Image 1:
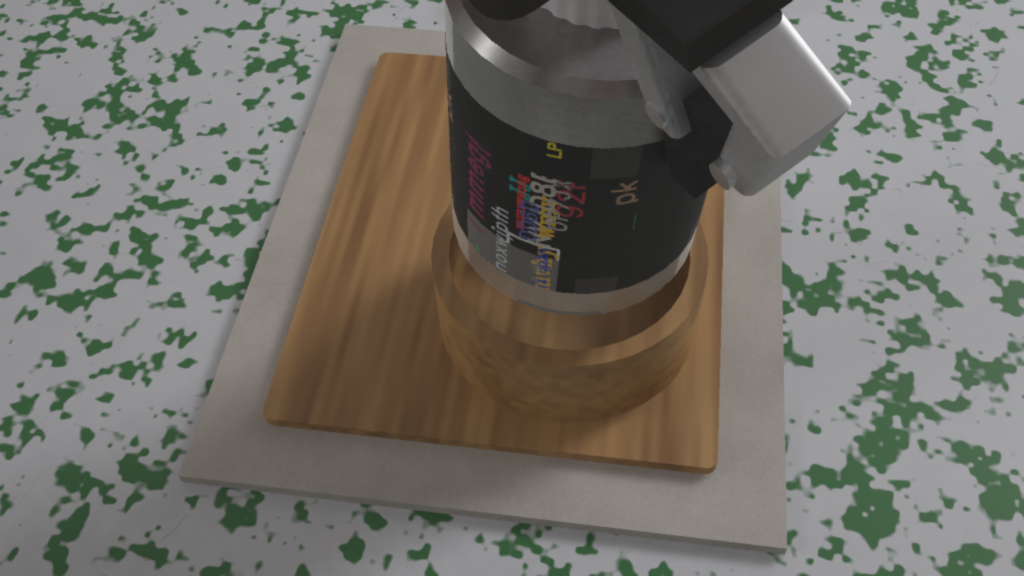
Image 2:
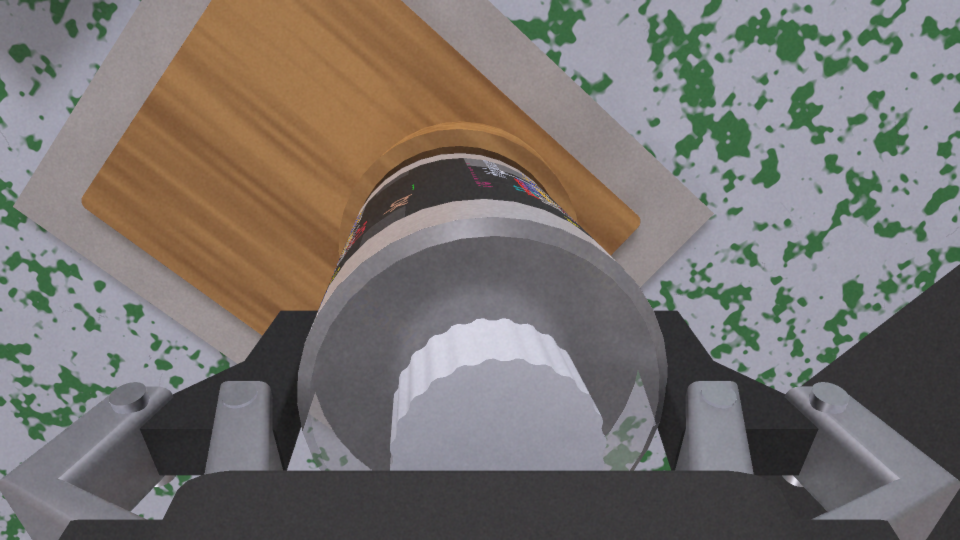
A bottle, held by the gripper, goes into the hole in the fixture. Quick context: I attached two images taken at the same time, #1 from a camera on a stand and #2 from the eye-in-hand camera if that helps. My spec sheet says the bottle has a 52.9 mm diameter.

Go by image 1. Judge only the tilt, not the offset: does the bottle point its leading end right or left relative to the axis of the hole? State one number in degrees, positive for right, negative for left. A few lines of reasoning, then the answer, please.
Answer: Leading end at (573, 217)
50 mm back along its center line: (592, 51)
If it were straight, that would be at (578, 36)
The difference has a component of 14.9 px right
At about 5.52 px/mm, that's 14.9 / 5.52 = 2.7 mm
Its rear end leans asin(2.7 / 50) = 3° that way, so its leading end points left
Answer: -3
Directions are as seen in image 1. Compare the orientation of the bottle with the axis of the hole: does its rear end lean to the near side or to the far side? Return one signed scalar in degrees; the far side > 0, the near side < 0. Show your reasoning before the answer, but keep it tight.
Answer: If it were straight, the bottle would be seen about 41° from end-on
It's seen about 37° from end-on
Its rear end leans 41 - 37 = 4° to the near side, so its leading end points to the far side
Answer: -4
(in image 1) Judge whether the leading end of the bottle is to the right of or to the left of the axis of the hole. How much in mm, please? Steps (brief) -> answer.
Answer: Leading end at (573, 217), hole at (569, 250)
Gap along the axis ≈ 10.8 mm
Pushed straight in, it lands at (572, 248)
Its miss has a component of 3.0 px right
Scale that way ≈ 4.39 px/mm
Offset = 3.0 / 4.39 = 0.7 mm
Answer: Right, 0.7 mm
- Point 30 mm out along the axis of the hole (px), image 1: (571, 157)
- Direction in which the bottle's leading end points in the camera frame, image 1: [-0.02, 0.55, 0.84]
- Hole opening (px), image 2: (459, 252)
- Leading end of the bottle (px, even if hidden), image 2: (458, 262)
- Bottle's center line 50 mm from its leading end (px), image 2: (477, 350)
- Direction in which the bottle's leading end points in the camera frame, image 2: [-0.09, -0.32, 0.94]
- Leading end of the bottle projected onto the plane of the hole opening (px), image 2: (459, 249)
